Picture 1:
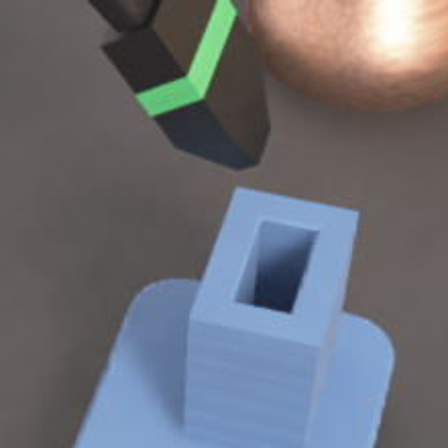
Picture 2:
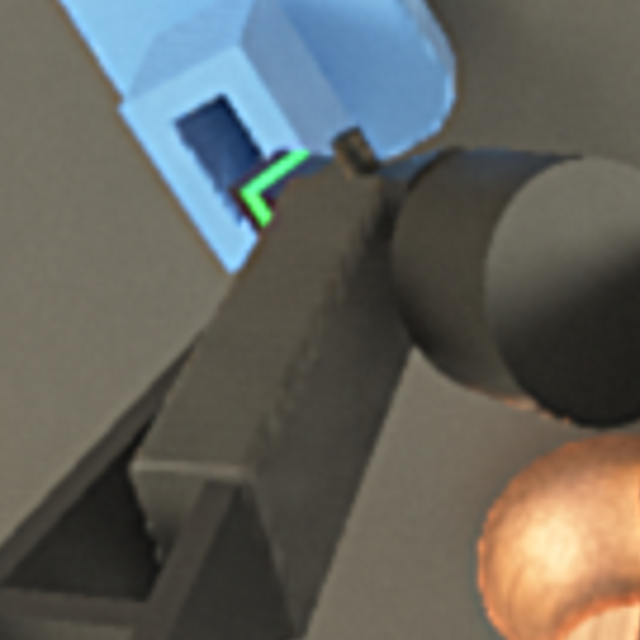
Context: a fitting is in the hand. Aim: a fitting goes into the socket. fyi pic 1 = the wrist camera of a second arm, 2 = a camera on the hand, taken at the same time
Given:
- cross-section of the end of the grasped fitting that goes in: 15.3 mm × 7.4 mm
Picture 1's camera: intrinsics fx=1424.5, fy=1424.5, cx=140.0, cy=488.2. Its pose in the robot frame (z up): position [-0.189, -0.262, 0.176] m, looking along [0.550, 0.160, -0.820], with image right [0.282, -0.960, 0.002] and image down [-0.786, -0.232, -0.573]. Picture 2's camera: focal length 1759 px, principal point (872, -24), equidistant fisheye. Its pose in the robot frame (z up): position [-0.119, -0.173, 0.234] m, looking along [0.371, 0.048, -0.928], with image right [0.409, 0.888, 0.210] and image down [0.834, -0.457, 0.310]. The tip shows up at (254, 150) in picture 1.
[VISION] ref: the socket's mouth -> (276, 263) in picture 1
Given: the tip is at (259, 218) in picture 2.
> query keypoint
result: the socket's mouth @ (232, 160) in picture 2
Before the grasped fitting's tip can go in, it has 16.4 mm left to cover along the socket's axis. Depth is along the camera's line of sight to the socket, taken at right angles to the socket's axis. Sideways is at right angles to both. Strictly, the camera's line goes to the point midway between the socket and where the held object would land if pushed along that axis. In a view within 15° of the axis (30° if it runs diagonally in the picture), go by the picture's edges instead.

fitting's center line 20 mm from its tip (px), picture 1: (167, 25)
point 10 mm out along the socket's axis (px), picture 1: (282, 207)
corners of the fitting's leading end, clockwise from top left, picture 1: (250, 135), (271, 129), (258, 164), (237, 171)
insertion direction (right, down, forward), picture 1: [0.00, 0.57, 0.82]
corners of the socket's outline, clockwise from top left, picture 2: (172, 122), (224, 94), (292, 198), (240, 225)
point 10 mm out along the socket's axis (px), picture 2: (221, 195)
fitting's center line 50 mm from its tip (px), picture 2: (468, 266)
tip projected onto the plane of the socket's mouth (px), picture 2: (274, 159)
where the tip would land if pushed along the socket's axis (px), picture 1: (246, 244)

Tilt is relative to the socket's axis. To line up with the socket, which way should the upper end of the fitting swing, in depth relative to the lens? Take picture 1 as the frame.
Toward the lens

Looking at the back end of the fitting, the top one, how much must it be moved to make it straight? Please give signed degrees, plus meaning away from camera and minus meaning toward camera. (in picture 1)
-4°

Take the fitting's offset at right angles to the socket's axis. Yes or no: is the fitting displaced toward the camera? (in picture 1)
No

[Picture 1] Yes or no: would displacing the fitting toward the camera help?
Yes

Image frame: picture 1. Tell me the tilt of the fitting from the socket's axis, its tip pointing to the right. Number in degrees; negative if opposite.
34

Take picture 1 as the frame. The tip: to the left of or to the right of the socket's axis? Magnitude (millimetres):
left, 4.2 mm

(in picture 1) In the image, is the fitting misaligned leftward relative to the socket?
Yes

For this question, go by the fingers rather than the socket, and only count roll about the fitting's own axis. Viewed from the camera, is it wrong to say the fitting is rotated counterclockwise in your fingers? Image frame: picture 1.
No

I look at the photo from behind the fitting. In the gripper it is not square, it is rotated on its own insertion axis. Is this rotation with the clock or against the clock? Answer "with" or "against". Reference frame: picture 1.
against
